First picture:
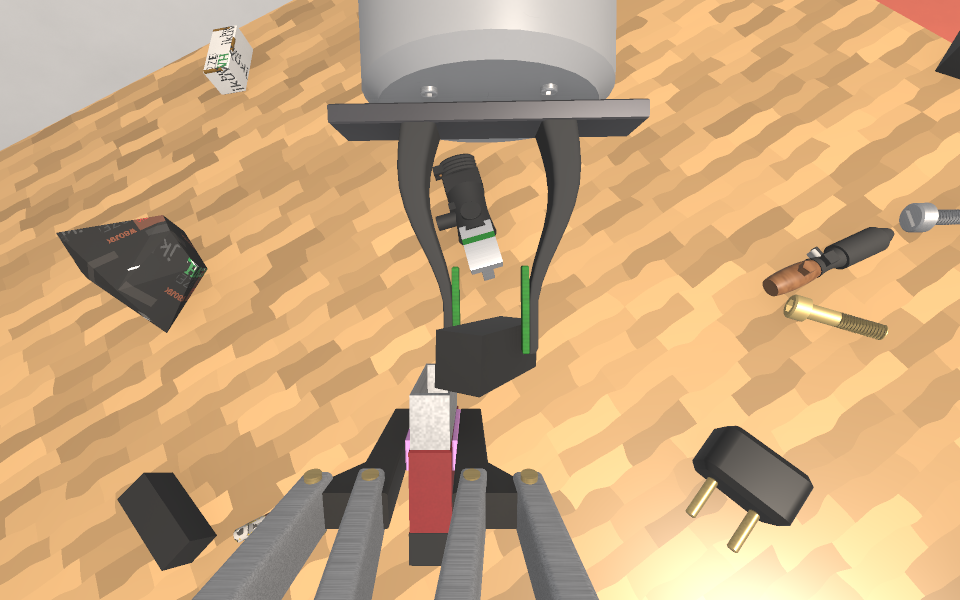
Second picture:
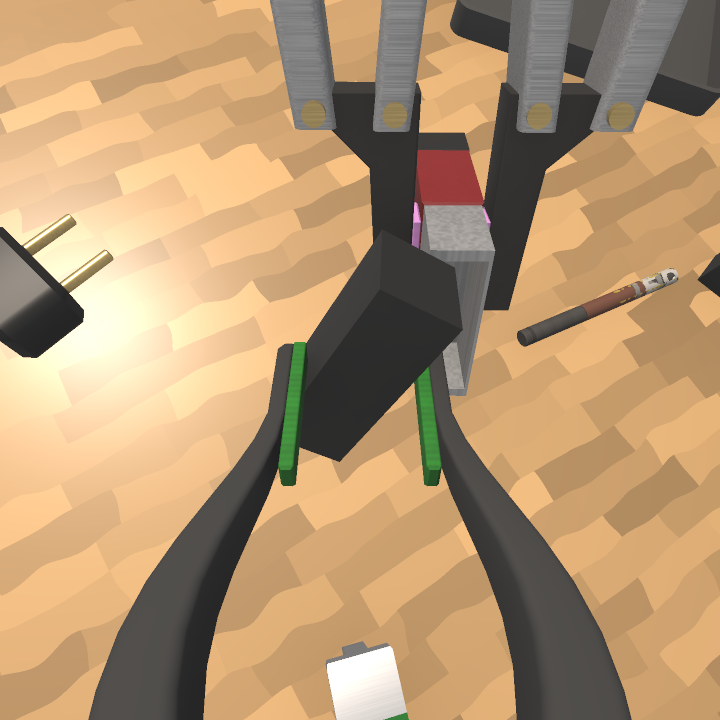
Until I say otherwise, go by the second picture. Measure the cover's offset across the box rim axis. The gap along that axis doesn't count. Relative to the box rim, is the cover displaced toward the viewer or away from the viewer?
Toward the viewer

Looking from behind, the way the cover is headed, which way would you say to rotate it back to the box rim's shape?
Counterclockwise.

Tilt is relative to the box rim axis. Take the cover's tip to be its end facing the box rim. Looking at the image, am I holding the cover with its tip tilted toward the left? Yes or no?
No

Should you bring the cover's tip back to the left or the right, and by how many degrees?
The left, 2°

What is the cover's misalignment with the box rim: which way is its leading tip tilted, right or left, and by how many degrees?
Right, 2 degrees

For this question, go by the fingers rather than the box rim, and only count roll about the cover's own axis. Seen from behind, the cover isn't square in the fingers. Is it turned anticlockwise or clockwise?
clockwise

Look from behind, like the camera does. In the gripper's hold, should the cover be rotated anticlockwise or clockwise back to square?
It should be rotated anticlockwise by 29 degrees.

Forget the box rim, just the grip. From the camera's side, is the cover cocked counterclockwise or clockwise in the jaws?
clockwise

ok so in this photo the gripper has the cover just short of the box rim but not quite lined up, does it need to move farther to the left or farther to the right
farther to the right

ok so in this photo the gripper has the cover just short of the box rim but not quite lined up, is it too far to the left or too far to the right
too far to the left
